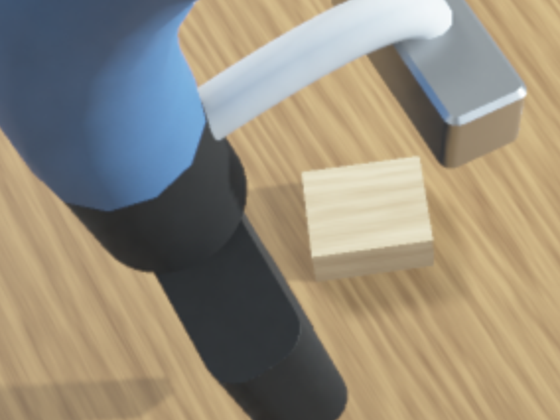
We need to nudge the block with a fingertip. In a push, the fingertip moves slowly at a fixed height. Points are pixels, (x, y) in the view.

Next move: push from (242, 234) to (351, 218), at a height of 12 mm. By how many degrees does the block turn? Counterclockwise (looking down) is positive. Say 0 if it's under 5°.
0
